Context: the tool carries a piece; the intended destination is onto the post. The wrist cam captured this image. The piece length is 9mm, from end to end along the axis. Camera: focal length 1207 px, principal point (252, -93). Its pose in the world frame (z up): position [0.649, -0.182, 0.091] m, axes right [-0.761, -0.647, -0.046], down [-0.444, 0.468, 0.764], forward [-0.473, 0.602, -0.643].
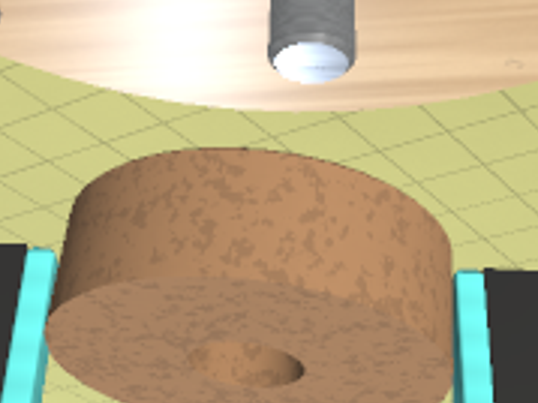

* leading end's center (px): (259, 243)
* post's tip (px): (311, 63)
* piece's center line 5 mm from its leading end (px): (252, 311)
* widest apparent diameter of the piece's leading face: 383 px
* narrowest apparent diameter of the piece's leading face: 171 px
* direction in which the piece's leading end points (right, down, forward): [0.10, -0.75, 0.65]
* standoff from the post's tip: 14.4 mm
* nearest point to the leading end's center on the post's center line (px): (308, 236)
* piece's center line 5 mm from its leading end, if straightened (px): (256, 312)
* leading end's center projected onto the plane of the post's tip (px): (267, 71)
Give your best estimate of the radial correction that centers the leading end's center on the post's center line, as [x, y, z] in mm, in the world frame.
[-1.7, -3.3, 0.0]
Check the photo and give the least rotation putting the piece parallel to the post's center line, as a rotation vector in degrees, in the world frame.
[1, -3, 0]
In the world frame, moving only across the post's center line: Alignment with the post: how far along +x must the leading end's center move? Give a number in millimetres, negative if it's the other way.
-1.7
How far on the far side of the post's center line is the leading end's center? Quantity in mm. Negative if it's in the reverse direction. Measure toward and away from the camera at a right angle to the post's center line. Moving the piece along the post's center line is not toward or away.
1.4
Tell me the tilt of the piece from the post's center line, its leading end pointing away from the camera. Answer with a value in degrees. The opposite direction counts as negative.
1
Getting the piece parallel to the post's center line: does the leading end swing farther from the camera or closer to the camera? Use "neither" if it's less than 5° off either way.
neither
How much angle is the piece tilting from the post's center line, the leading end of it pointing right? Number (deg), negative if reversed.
3
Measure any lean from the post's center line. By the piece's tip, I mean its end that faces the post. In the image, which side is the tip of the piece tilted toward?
Right
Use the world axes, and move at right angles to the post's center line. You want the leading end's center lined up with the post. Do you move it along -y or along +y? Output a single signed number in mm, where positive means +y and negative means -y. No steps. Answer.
-3.3
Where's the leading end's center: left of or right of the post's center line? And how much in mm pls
3.5 mm left
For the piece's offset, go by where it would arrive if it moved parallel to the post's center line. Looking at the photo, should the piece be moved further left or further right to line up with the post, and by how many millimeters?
Further right, 3.5 mm
